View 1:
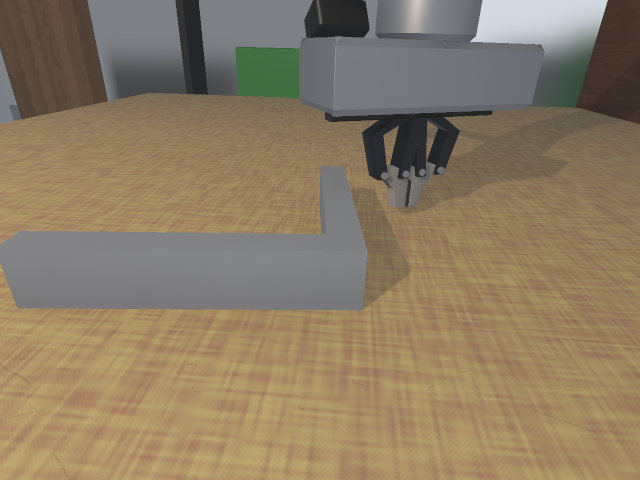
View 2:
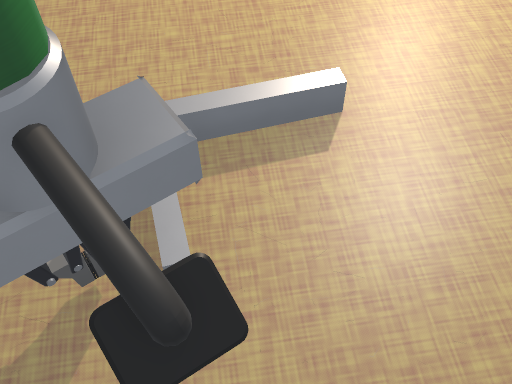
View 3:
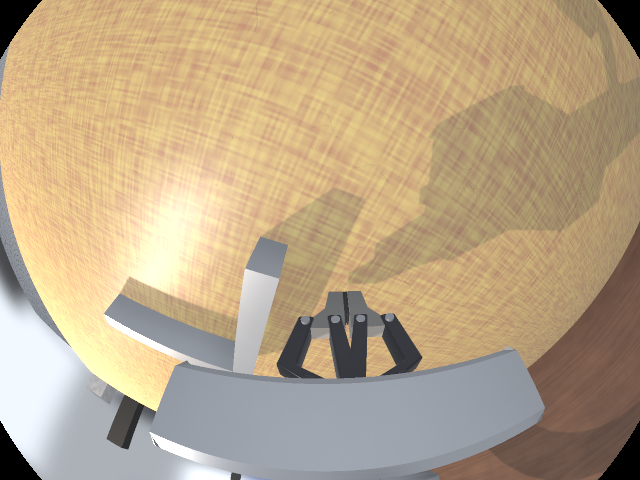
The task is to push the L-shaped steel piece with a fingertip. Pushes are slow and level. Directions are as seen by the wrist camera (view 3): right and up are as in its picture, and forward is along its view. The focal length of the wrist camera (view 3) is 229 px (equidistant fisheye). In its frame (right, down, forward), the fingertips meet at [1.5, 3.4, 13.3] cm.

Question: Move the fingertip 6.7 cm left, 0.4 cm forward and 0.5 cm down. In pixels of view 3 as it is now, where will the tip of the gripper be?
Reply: [238, 300]

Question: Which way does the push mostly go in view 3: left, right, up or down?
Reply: left

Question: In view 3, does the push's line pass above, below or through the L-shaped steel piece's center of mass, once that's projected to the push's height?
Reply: Above it

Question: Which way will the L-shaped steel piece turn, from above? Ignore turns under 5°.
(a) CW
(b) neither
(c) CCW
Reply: c
